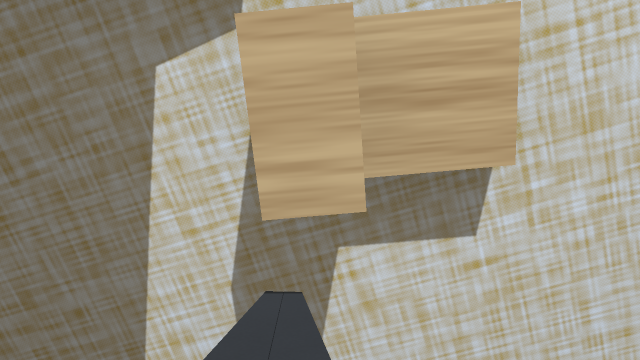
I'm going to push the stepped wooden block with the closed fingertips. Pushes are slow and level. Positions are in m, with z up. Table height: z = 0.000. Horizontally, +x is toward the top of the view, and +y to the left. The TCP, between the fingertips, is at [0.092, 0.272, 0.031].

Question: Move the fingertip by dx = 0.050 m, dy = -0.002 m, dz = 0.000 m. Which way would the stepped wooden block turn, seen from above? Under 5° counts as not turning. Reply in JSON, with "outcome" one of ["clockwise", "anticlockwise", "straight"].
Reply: {"outcome": "clockwise"}
